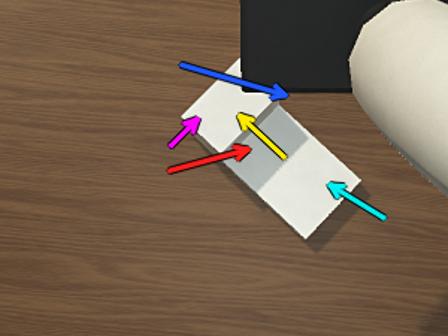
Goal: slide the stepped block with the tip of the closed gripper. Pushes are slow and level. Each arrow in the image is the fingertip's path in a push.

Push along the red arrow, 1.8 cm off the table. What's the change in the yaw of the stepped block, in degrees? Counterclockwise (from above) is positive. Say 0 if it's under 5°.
19
